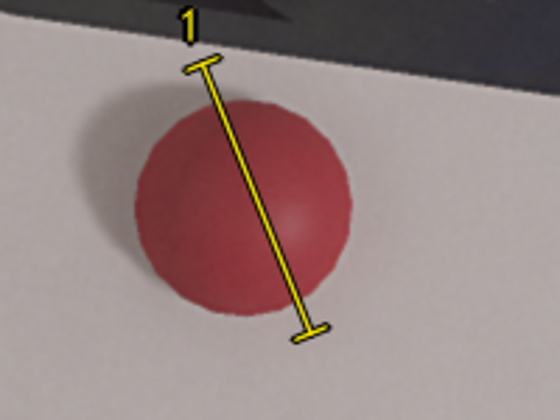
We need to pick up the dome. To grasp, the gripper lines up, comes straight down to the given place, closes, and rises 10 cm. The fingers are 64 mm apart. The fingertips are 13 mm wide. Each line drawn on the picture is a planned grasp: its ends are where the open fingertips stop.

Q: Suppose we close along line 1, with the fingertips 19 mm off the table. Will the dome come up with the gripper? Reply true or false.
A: false
